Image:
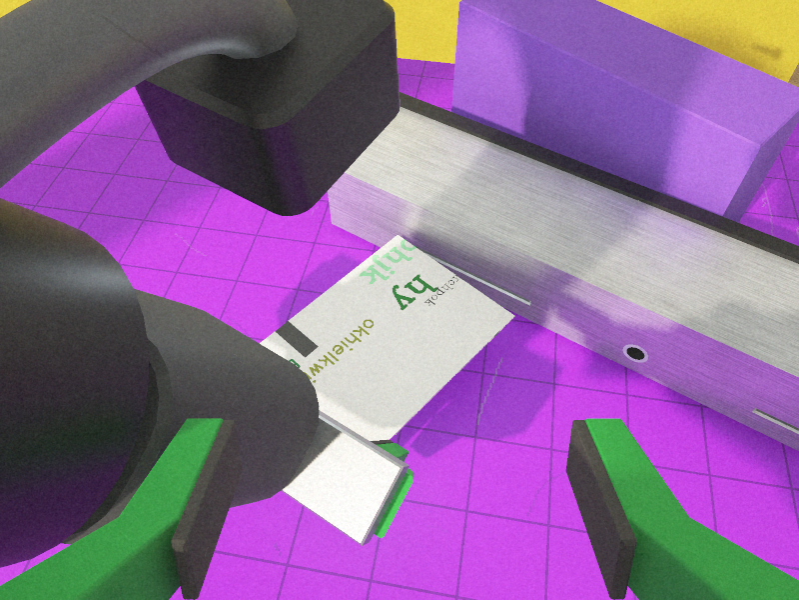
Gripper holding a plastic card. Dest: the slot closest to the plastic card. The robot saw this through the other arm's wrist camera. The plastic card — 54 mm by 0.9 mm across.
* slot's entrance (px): (461, 270)
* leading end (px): (453, 273)
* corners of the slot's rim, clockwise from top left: (402, 240), (526, 300), (526, 302), (402, 243)
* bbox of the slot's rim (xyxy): [402, 240, 526, 302]
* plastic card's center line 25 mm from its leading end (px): (405, 315)
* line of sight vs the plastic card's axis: 59°
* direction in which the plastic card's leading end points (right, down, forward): [0.68, -0.58, 0.44]
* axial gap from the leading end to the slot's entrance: 7.1 mm
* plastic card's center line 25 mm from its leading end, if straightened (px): (416, 322)
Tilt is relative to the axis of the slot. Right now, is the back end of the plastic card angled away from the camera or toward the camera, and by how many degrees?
Away from the camera, 4 degrees
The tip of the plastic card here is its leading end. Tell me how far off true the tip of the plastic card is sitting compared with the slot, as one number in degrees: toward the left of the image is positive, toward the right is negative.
-9°
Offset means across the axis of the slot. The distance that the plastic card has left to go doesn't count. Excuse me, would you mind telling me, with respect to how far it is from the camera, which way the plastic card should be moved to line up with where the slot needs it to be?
Farther from the camera
